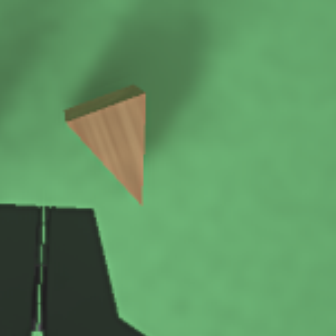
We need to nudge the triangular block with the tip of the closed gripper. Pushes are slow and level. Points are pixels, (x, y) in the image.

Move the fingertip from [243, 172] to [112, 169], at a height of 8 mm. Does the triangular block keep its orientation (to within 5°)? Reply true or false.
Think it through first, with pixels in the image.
In the image, it goes mostly left.
The center of mass is at [113, 132].
The push's line passes below the center of mass.
Pushing left, below the center of mass, turns it clockwise.
Answer: false
